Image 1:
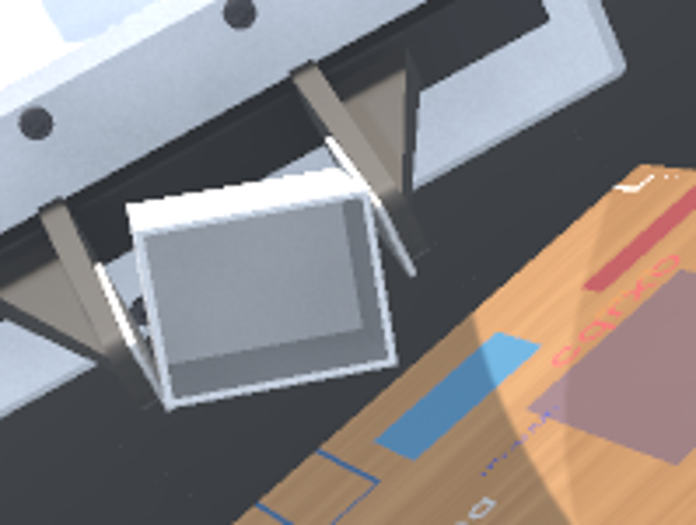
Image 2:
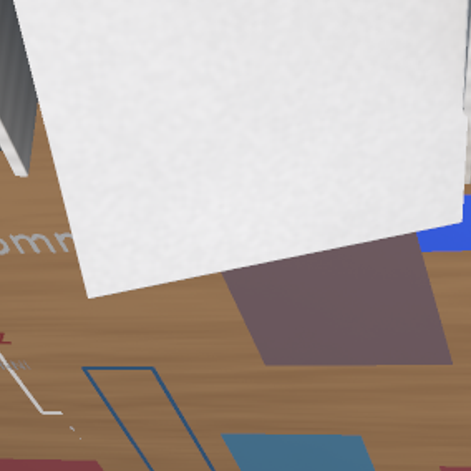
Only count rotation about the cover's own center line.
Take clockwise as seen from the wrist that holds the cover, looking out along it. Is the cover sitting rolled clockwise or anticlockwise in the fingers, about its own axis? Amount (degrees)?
anticlockwise, 19°

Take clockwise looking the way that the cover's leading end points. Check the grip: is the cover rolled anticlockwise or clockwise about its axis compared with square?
anticlockwise

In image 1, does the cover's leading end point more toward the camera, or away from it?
toward

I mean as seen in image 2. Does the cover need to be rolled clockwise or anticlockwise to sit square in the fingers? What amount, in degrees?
clockwise, 19°
